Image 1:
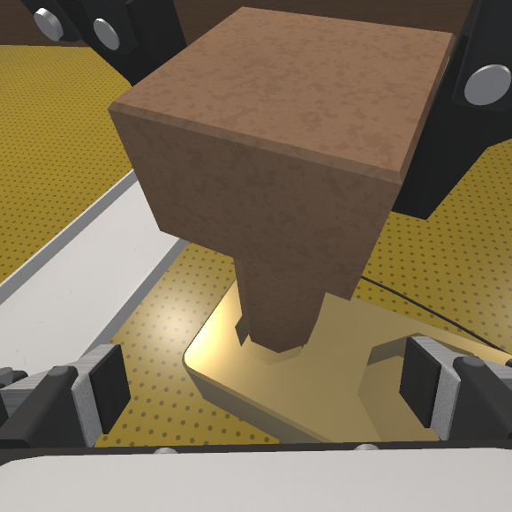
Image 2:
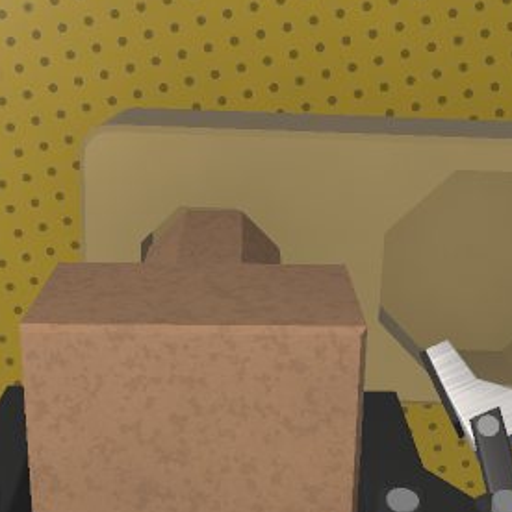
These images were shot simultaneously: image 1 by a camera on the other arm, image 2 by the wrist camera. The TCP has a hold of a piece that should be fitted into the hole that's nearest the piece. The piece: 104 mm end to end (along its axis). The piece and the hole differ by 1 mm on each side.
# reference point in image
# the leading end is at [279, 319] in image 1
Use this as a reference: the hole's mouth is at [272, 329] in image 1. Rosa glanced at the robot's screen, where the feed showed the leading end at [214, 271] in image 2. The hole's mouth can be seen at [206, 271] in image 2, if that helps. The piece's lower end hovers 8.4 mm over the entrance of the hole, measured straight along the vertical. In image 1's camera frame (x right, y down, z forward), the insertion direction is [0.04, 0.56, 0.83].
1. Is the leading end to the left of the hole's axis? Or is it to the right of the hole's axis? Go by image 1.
right
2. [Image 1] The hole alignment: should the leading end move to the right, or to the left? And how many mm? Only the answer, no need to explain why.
left, 3.4 mm
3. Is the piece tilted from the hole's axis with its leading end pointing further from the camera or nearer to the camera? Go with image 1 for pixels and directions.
further
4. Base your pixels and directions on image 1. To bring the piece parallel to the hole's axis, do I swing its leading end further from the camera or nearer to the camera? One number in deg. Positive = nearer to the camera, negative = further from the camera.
3
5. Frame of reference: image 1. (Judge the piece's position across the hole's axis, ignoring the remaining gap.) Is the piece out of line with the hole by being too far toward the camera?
No
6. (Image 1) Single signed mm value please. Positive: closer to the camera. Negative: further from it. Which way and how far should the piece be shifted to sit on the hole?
1.2
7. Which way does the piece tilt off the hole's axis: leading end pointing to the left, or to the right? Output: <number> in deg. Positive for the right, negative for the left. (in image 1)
0
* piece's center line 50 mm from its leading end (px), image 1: [284, 251]
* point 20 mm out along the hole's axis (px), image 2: [201, 292]
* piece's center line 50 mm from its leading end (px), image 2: [207, 345]
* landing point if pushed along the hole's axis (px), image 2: [216, 263]
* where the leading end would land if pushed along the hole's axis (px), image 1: [279, 327]
